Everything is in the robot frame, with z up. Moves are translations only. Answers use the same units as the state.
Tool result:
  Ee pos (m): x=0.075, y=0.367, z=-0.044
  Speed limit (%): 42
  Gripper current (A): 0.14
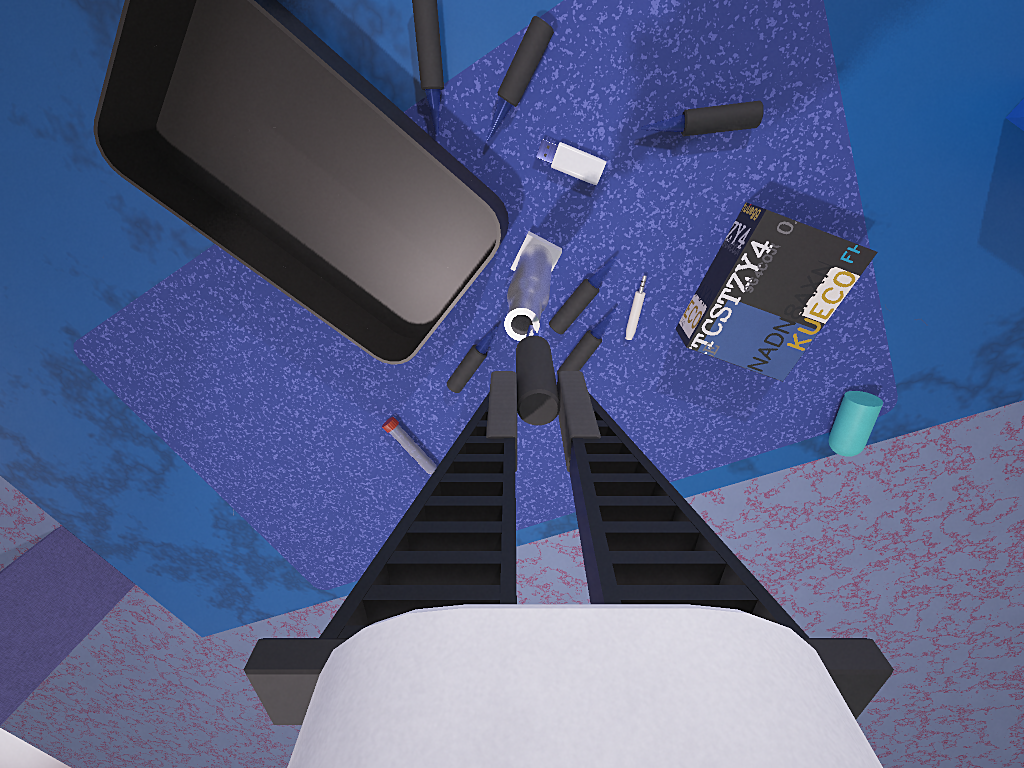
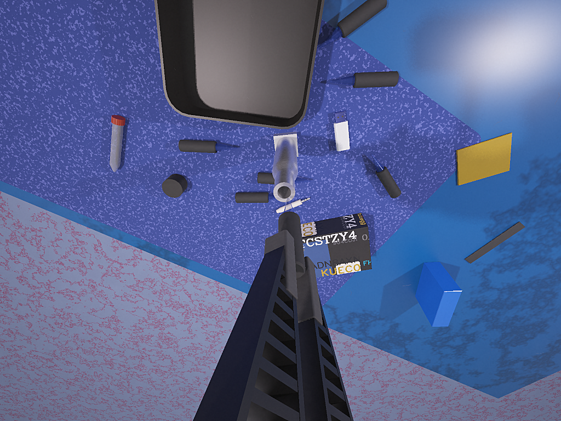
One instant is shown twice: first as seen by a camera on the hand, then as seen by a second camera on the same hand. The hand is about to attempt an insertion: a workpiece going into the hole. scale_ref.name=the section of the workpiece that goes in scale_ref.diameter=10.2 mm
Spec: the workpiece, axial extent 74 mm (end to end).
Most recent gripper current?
0.14 A

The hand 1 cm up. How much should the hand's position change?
x=0.000, y=0.000, z=0.010
